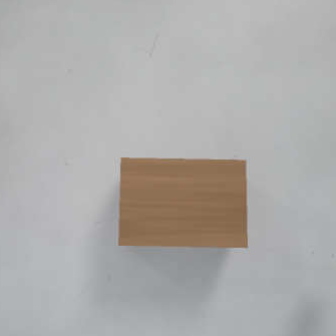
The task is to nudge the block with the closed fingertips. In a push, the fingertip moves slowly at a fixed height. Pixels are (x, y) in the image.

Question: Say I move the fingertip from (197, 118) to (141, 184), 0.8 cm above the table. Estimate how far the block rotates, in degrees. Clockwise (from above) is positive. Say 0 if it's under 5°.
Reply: -27
